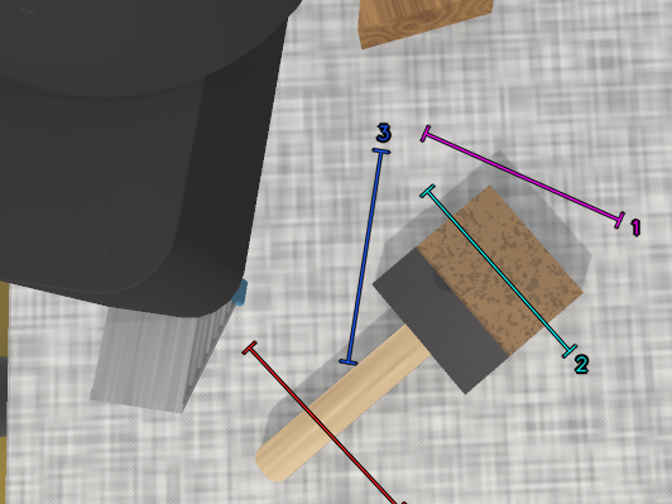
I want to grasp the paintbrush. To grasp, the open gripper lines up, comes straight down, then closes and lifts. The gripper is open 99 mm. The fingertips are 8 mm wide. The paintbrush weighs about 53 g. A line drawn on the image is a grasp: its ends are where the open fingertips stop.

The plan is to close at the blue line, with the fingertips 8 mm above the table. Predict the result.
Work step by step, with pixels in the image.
Open fingertips: (348, 362) and (381, 151)
Way in: a finger hits the paintbrush at (355, 378).
Answer: A finger hits the paintbrush on the way in.
